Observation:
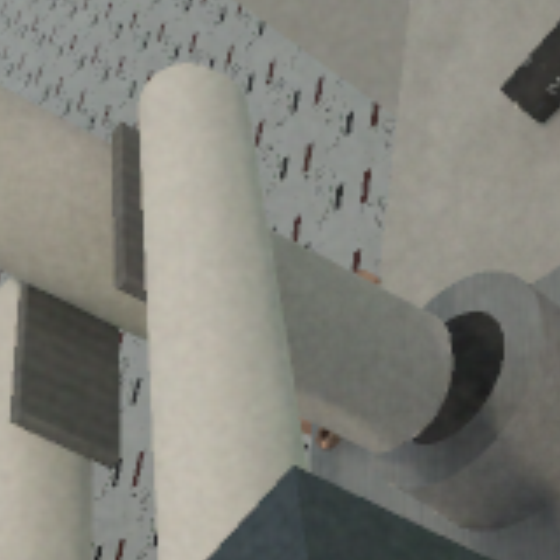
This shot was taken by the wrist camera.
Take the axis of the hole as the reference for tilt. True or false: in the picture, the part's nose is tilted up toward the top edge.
True
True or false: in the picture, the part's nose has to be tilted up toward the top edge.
False
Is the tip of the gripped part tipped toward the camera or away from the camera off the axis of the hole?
Toward
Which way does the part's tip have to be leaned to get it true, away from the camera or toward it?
Away
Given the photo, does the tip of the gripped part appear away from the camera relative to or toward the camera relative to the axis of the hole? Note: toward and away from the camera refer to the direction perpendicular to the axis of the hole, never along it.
Toward
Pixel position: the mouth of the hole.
(448, 376)
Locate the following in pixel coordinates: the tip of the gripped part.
(414, 389)
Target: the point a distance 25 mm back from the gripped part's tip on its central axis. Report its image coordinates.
(242, 301)
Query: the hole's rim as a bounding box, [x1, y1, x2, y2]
[396, 311, 504, 443]
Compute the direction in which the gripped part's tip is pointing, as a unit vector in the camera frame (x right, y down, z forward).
[0.85, 0.44, 0.30]
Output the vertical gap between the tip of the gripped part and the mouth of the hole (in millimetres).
4 mm
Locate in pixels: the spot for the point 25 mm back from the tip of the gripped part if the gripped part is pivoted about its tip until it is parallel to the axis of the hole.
(256, 287)
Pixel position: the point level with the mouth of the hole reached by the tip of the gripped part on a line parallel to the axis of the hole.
(438, 405)
